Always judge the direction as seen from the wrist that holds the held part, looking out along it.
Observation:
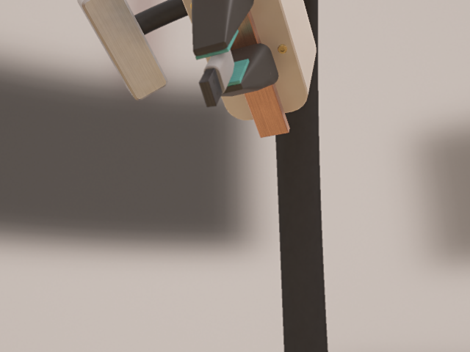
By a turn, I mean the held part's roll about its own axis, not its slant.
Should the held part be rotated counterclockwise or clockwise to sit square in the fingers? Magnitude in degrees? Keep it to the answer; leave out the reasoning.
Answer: 5° clockwise
